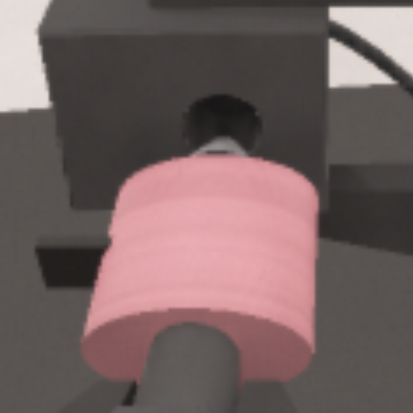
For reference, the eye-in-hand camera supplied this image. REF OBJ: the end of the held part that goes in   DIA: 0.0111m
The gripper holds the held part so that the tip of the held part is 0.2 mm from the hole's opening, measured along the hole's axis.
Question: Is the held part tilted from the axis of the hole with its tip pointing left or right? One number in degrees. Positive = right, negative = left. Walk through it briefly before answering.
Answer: Tip at (224, 150)
30 mm back along its center line: (203, 295)
If it were straight, that would be at (203, 295)
The difference has a component of 0.0 px right
At about 8.03 px/mm, that's 0.0 / 8.03 = 0.0 mm
Its tail end leans asin(0.0 / 30) = 0° that way
=> 0

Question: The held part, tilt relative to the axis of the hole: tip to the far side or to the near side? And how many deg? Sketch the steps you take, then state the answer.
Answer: Tip at (224, 150)
30 mm back along its center line: (203, 295)
If it were straight, that would be at (203, 295)
The difference has a component of 0.0 px to the near side
At about 5.67 px/mm, that's 0.0 / 5.67 = 0.0 mm
Its tail end leans asin(0.0 / 30) = 0° that way
=> 0°

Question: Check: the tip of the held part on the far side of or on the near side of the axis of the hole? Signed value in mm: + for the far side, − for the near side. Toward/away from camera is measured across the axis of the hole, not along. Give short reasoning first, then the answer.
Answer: Tip at (224, 150), hole at (222, 128)
Gap along the axis ≈ 0.2 mm
Pushed straight in, it lands at (224, 150)
Its miss has a component of 20.9 px to the far side
Scale that way ≈ 5.55 px/mm
Offset = 20.9 / 5.55 = 3.8 mm
=> +3.8
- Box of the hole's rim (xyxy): [183, 95, 262, 160]
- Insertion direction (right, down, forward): [0.01, -0.68, 0.74]
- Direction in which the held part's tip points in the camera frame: [0.01, -0.68, 0.74]
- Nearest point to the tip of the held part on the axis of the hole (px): (222, 129)
